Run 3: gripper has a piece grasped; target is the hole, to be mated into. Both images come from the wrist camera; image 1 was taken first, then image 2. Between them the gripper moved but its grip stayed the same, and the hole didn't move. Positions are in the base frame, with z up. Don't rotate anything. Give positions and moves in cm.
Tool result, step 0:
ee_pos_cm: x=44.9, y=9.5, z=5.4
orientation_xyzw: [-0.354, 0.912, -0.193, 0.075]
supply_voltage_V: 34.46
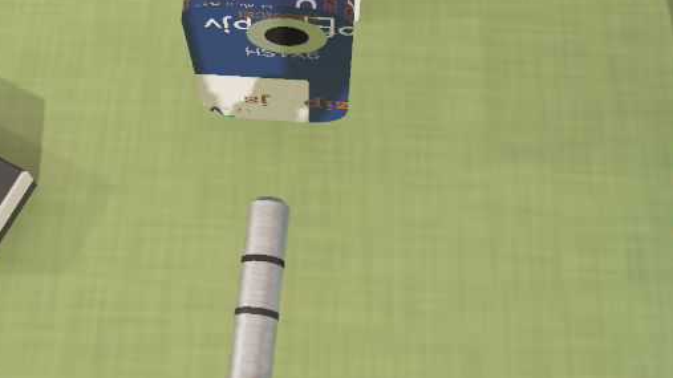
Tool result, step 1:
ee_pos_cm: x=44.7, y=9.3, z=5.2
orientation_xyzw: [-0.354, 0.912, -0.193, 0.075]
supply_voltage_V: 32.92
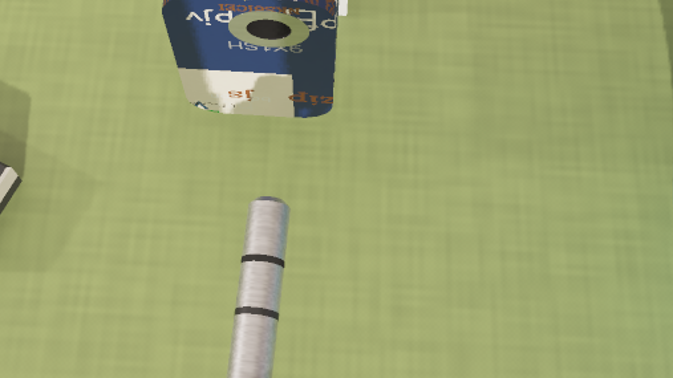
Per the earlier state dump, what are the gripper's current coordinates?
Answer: x=44.7, y=9.3, z=5.2

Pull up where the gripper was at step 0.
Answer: x=44.9, y=9.5, z=5.4
